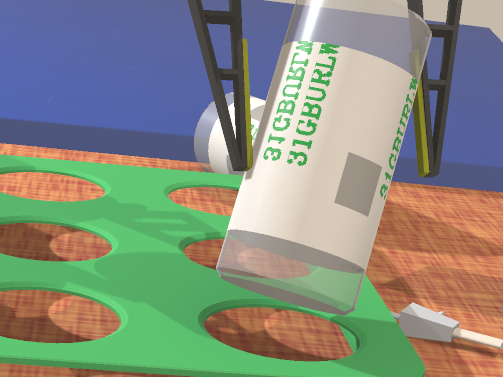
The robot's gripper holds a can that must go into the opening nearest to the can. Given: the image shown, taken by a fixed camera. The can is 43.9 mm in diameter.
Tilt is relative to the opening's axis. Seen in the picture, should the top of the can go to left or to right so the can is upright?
left

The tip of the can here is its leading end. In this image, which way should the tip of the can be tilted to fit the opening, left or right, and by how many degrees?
Right, 8 degrees

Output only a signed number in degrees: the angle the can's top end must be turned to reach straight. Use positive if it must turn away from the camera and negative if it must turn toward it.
-24

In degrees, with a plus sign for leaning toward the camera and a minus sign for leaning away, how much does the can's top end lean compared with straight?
-24°

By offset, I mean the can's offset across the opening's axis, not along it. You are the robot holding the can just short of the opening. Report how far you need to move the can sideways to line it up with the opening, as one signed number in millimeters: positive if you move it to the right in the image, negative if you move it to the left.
+1 mm
